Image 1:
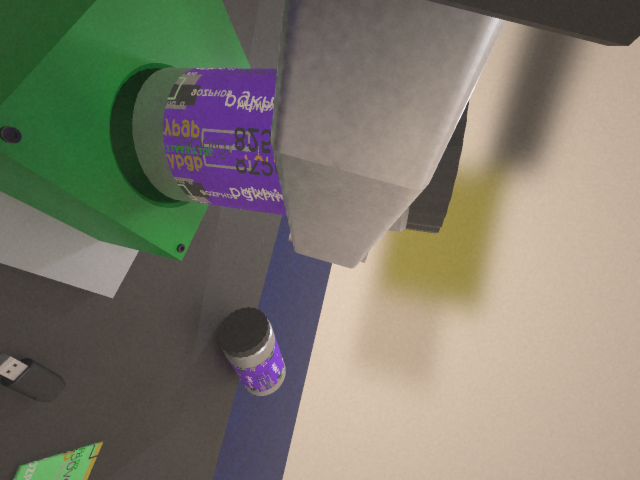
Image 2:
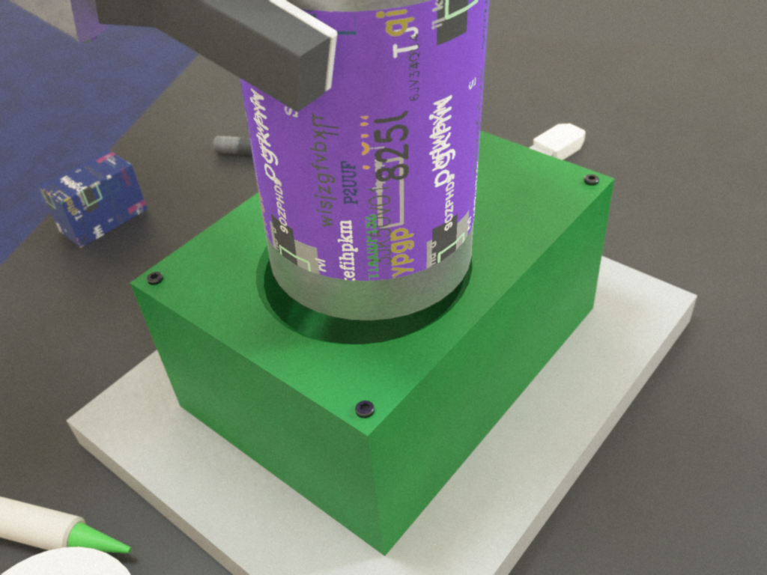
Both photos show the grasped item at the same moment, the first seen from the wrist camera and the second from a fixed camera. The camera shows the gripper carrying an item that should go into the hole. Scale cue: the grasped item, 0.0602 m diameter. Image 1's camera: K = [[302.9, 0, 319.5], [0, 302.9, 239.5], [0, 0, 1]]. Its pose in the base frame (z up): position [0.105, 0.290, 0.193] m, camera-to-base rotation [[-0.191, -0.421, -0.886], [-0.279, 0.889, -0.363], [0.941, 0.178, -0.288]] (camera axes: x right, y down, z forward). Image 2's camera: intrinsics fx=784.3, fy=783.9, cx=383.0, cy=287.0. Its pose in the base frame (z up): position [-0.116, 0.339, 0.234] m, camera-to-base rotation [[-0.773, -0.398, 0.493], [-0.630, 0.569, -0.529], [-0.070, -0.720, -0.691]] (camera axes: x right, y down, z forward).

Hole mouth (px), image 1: (174, 140)
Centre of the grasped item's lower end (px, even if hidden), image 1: (182, 138)
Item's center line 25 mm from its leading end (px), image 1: (227, 142)
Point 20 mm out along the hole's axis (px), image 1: (208, 144)
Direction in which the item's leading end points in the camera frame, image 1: [-0.96, -0.15, 0.25]
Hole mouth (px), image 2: (363, 264)
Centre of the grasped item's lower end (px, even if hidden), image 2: (370, 253)
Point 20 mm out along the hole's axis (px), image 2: (357, 212)
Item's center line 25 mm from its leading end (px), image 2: (367, 185)
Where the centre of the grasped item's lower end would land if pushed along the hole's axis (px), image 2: (371, 260)
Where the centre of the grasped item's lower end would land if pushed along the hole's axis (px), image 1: (177, 137)
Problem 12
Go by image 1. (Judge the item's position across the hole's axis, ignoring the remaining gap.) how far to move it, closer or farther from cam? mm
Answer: closer, 2.4 mm
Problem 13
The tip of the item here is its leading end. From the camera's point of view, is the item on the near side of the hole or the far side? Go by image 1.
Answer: The far side.
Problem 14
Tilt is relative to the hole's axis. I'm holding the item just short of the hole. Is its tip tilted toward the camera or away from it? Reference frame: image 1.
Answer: Toward the camera.
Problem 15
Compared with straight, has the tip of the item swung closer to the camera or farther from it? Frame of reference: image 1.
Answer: closer
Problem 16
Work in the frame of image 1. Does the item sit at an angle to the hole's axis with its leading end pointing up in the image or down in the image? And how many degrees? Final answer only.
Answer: 1° down
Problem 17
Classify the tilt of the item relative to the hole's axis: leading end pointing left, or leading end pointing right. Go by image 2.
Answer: Left
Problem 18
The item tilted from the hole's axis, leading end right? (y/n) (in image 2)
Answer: No
